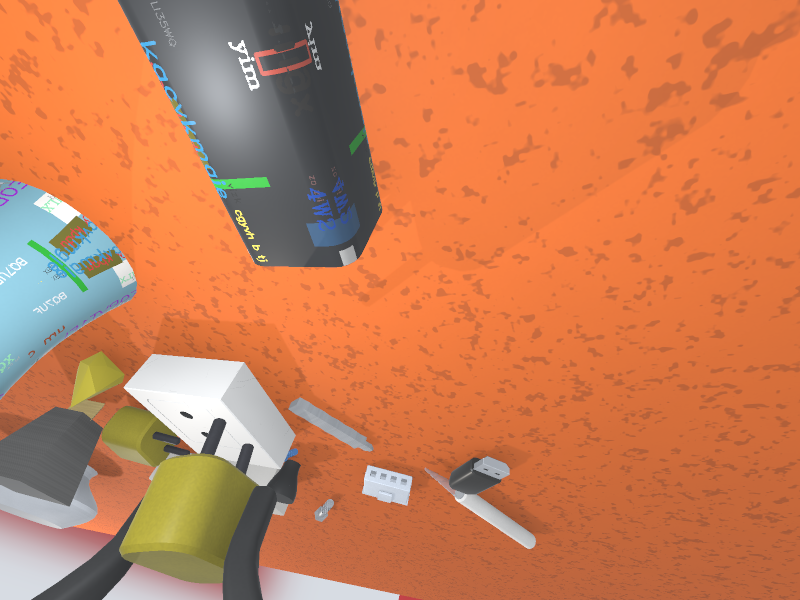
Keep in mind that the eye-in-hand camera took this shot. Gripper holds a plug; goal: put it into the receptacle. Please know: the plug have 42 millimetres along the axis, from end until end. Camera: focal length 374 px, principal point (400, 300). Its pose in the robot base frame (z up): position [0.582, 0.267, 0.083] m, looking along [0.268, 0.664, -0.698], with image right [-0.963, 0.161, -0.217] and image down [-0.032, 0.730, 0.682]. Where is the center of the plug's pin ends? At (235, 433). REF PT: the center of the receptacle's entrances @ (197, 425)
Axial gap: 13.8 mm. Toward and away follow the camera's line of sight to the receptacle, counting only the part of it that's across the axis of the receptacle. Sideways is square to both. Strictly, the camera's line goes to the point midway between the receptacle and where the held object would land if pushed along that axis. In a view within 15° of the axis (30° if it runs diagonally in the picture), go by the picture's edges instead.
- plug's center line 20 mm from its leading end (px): (215, 490)
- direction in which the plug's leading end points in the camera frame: [0.01, -0.67, 0.74]
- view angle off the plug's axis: 64°
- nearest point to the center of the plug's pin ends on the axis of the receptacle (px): (179, 453)
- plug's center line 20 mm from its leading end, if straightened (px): (203, 489)
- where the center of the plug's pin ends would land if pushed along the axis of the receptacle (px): (253, 401)
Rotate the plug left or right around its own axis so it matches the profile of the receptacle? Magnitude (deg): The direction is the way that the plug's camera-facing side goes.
6° right
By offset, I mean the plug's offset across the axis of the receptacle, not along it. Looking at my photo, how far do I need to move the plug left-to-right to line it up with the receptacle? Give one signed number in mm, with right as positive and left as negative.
-14.9 mm
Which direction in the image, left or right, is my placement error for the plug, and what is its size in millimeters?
Right, 14.9 mm
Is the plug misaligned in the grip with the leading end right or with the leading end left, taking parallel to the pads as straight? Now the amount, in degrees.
0°
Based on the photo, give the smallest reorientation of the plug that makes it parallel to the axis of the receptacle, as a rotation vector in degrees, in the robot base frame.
[0, 12, 0]
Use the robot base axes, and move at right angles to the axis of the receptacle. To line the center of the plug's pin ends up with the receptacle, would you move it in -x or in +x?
+x
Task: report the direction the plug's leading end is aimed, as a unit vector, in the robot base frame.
[0.21, 0.00, -0.98]
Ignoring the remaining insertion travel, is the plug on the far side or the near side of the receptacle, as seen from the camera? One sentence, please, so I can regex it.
It is on the near side.
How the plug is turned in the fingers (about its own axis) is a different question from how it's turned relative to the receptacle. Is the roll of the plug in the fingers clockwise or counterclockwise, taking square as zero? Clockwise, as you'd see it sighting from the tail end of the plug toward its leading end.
counterclockwise
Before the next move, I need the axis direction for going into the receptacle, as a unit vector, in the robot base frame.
[0.00, 0.00, -1.00]
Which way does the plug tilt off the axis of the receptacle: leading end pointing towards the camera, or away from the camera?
away
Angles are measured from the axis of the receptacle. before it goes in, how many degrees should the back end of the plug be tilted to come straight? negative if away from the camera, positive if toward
-8°
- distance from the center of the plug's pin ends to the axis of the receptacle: 55.4 mm
